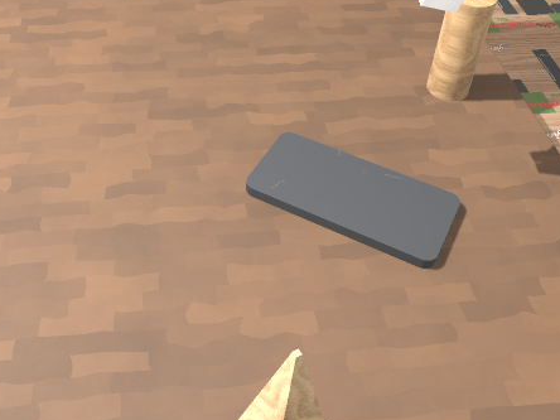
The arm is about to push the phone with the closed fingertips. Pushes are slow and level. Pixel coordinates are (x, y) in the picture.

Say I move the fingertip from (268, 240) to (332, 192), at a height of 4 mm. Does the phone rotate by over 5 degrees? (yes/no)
yes
